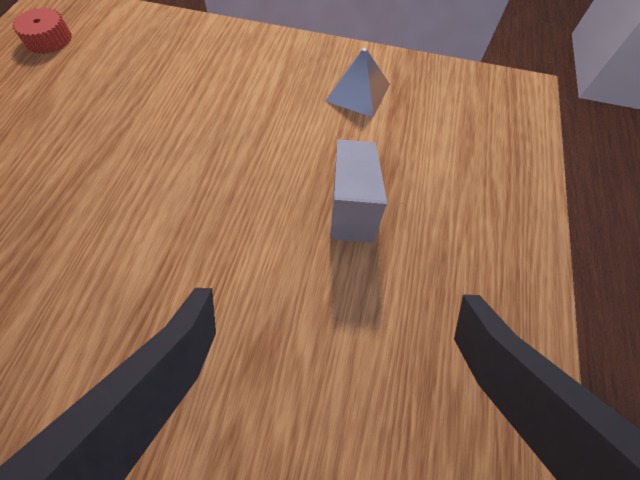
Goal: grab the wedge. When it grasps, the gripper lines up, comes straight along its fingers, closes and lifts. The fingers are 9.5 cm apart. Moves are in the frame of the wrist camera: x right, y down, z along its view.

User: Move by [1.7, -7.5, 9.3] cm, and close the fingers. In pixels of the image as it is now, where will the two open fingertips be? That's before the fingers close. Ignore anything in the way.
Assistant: [283, 165] and [431, 170]

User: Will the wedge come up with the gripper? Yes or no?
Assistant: Yes
